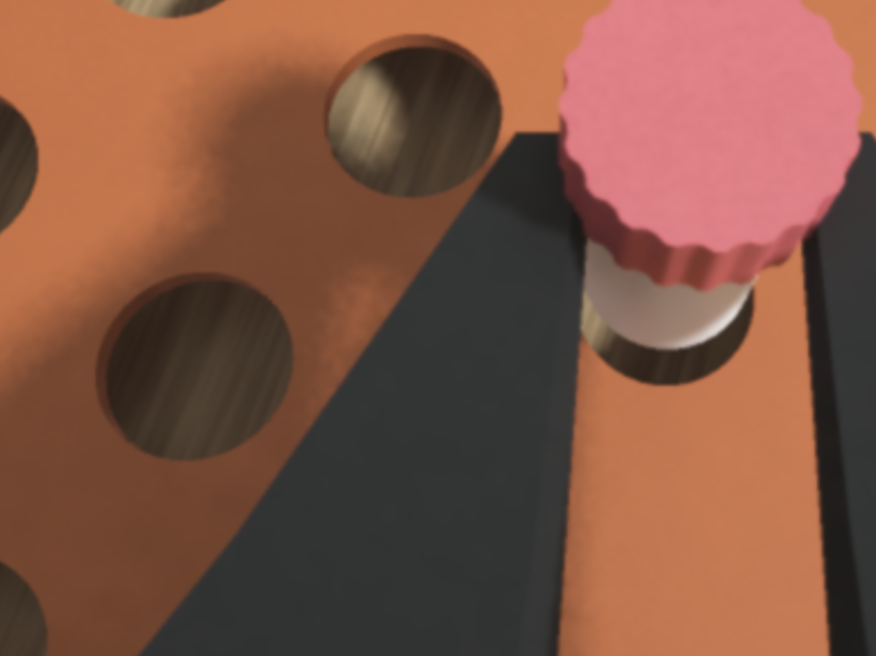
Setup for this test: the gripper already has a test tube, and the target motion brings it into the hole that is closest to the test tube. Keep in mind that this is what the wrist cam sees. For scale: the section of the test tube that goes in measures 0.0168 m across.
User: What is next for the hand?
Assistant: It's lined up and straight, so push it straight in.
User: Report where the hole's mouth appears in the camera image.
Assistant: (665, 296)
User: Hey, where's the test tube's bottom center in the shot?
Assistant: (666, 266)
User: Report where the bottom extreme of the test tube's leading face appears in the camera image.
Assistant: (664, 342)
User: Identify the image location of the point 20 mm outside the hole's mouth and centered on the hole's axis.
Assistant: (681, 246)
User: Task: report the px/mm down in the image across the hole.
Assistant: 9.2
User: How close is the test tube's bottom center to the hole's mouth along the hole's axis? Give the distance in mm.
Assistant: Can't tell exactly from nearly end-on: probably 0 to 14 mm. A side view would settle it.
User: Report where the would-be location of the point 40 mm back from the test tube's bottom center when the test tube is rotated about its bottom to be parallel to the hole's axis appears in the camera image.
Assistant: (705, 127)
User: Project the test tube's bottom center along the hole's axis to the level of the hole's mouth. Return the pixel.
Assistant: (659, 290)
